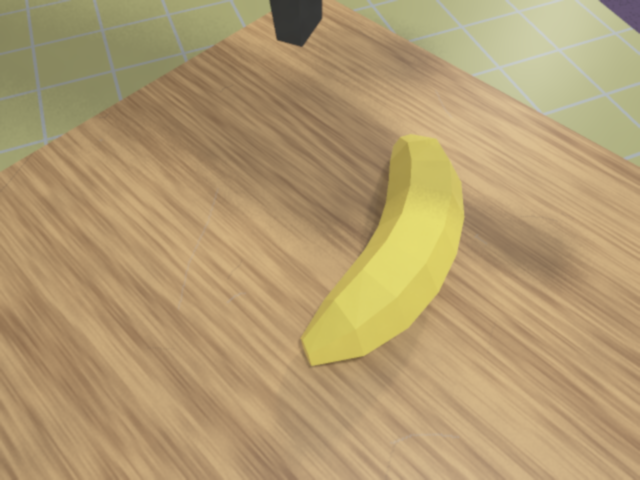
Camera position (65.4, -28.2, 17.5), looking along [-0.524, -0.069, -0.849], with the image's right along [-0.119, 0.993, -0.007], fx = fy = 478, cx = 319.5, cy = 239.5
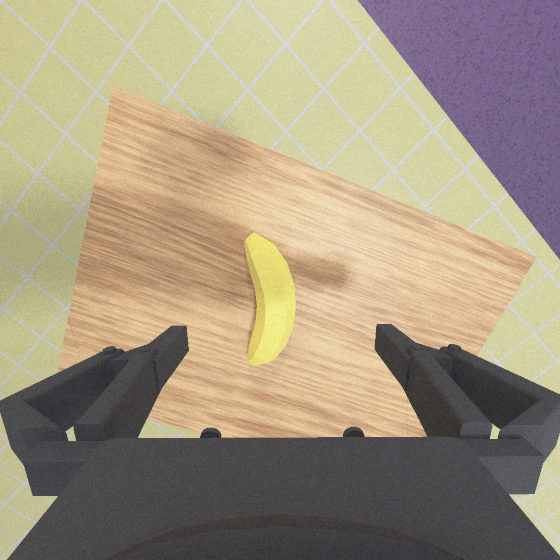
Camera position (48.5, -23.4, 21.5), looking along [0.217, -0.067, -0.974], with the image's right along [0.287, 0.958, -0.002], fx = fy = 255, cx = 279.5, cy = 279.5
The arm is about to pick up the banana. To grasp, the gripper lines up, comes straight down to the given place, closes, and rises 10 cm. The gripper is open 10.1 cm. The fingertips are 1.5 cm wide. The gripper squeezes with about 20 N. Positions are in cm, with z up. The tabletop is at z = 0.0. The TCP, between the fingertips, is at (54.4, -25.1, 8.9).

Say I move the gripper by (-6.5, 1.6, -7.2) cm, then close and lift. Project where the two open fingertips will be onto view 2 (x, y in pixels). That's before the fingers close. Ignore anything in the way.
(209, 213) and (343, 212)

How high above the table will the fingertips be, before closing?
1.6 cm

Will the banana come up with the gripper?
No
